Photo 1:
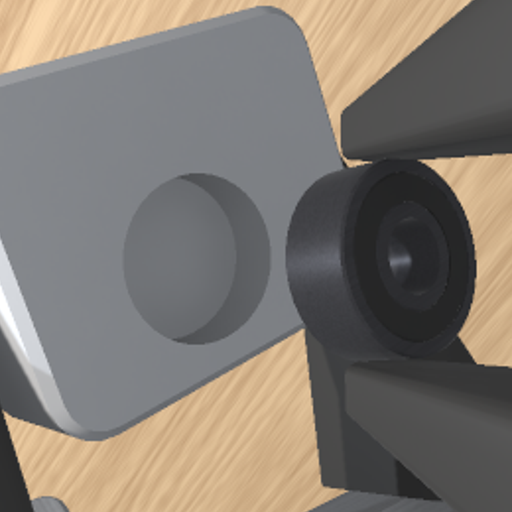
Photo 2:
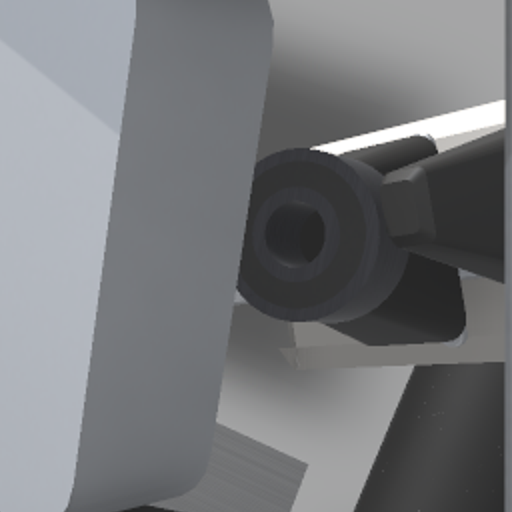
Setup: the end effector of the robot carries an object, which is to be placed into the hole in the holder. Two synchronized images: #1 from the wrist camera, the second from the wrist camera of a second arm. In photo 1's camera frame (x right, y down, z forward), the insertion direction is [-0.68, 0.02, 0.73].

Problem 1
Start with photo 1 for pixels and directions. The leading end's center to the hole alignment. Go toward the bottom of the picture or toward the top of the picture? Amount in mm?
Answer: 0 mm
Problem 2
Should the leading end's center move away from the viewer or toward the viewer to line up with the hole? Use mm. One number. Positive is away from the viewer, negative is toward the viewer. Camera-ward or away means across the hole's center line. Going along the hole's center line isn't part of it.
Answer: -4
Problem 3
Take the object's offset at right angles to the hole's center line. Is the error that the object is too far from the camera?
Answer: Yes
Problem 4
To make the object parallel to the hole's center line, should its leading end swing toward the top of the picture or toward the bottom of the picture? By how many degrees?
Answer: up, 7°
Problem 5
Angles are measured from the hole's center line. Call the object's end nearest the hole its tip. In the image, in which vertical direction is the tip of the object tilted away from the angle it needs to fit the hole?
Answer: Down
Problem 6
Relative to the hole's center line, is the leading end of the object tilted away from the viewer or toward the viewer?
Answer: toward
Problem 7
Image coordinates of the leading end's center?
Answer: (358, 264)
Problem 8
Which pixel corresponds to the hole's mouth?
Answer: (201, 258)
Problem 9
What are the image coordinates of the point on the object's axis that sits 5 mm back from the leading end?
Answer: (390, 259)
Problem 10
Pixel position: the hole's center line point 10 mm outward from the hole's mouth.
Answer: (244, 259)
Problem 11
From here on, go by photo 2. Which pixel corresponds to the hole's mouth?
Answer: (134, 203)
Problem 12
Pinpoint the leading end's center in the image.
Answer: (294, 234)
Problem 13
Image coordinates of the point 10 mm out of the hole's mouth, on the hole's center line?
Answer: (194, 204)
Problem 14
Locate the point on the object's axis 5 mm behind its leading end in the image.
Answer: (314, 237)
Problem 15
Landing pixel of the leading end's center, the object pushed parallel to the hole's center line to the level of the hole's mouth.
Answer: (141, 236)
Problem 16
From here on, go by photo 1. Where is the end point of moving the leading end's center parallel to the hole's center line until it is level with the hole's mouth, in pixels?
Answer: (225, 261)
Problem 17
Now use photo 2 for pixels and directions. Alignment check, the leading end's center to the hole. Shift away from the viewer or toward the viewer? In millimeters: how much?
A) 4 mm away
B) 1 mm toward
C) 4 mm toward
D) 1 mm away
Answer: D
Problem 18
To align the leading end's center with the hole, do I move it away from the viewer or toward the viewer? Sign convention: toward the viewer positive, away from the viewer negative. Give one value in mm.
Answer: -1
